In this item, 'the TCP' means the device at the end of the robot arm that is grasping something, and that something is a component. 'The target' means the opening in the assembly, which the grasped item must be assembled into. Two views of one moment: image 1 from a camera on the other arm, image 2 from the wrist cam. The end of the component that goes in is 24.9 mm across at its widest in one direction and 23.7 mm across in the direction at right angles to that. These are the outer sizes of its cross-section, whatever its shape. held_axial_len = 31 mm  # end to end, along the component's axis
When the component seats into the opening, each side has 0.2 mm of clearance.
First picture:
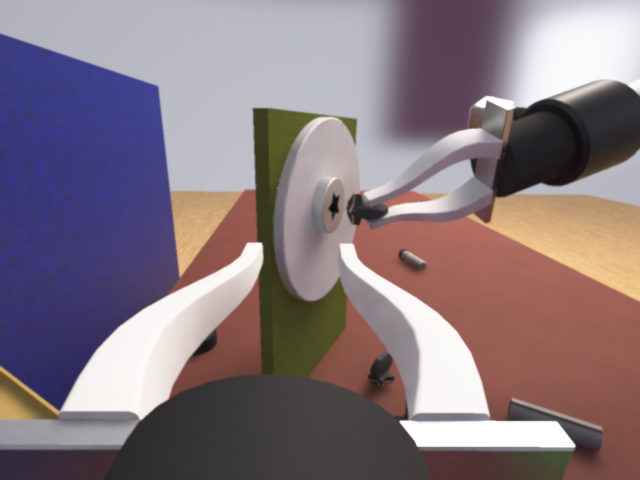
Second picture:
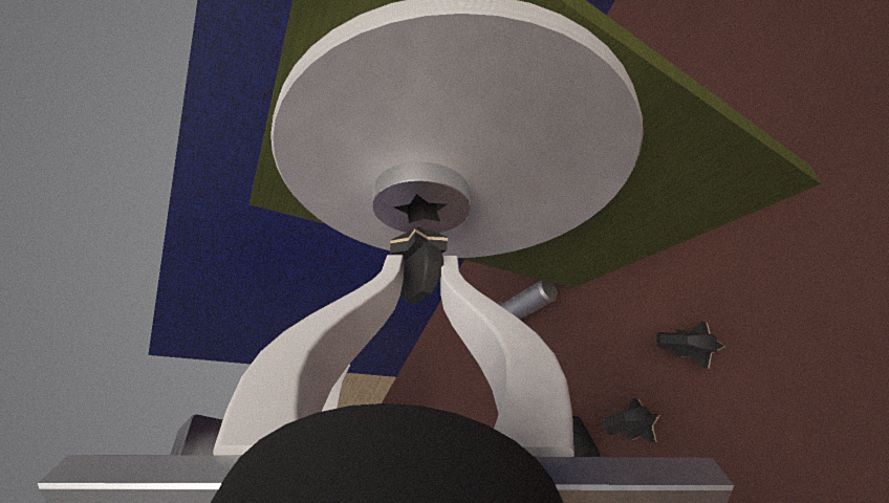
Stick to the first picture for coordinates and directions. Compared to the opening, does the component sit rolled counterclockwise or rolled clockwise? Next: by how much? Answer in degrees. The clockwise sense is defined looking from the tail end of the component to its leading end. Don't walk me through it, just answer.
0 deg
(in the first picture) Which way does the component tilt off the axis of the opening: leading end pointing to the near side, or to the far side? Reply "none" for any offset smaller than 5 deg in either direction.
none
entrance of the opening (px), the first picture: [334, 205]
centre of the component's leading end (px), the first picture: [348, 207]
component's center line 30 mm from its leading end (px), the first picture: [384, 212]
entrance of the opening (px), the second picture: [421, 210]
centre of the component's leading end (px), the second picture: [420, 232]
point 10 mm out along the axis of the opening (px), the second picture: [420, 229]
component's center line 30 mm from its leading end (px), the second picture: [418, 295]
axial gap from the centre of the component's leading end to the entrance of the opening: 12 mm
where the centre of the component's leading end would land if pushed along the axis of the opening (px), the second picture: [421, 210]
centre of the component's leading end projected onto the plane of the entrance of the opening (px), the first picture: [334, 205]
